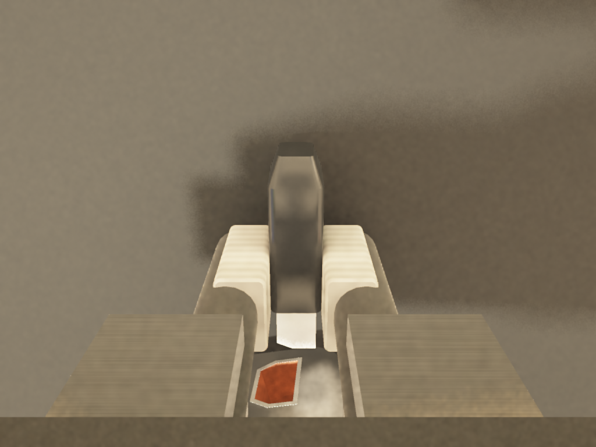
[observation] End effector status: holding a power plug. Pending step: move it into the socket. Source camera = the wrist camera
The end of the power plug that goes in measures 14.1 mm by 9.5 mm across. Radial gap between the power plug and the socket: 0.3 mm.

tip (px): [296, 331]
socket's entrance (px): [276, 382]
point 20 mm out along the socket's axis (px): [256, 318]
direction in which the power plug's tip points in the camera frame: [0.00, 0.92, 0.40]
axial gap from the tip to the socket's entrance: 9.3 mm
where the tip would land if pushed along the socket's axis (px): [304, 359]
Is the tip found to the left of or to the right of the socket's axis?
right
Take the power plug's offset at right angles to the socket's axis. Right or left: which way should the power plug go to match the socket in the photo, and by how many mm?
Left, 8.5 mm
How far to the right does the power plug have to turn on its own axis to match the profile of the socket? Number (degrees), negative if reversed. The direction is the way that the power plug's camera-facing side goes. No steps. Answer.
-5
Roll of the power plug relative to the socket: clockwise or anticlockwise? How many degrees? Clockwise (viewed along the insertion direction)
anticlockwise, 5°
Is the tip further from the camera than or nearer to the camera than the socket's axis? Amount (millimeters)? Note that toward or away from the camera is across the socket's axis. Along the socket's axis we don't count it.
further, 5.1 mm
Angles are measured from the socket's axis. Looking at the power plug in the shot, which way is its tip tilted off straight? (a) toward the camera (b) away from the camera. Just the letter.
b
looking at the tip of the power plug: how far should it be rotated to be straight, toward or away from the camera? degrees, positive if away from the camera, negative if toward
-3°
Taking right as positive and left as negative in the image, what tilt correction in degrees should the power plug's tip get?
13°
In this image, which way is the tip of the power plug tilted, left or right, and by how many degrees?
Left, 13 degrees
